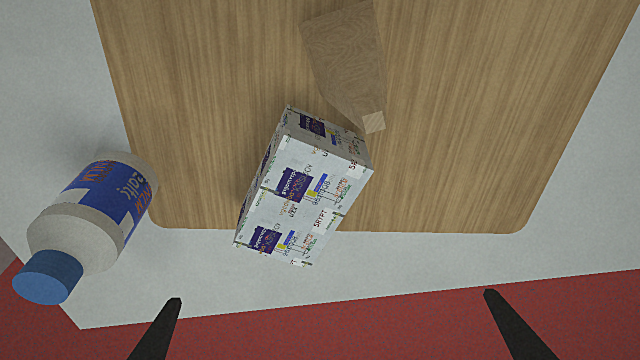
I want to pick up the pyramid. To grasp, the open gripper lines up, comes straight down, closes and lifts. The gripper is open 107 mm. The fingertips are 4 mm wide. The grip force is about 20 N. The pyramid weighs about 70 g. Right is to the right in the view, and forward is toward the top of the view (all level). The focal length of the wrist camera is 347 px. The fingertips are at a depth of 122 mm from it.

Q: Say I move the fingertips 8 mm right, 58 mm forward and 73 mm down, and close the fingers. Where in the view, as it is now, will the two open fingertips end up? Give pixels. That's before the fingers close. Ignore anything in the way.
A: [218, 67] and [464, 67]

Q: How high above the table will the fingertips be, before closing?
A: 93 mm

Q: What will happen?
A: The fingers miss it, and close on air.
